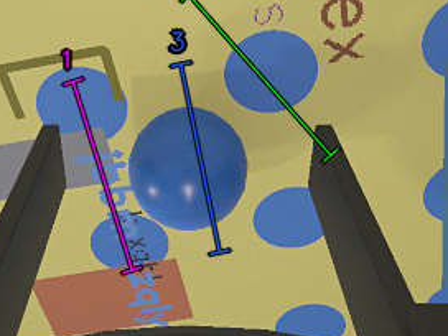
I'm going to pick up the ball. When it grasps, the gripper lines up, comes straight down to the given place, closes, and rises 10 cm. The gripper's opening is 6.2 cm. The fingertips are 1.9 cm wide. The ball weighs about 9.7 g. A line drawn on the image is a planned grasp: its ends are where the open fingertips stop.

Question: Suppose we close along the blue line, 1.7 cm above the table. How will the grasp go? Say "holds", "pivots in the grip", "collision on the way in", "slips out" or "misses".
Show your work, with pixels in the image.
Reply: Open fingertips: (180, 64) and (219, 252)
Way in: clear.
The fingers overlap it by 1.5 cm from their tips.
Width at the pads: 3.0 cm
Once gripped, the pads press on it about 10° from head-on.
Weight: about 9.7 g
Center of mass: (188, 167), 0.4 cm horizontally from the middle of where it's gripped
The pads can hold that.
Answer: holds
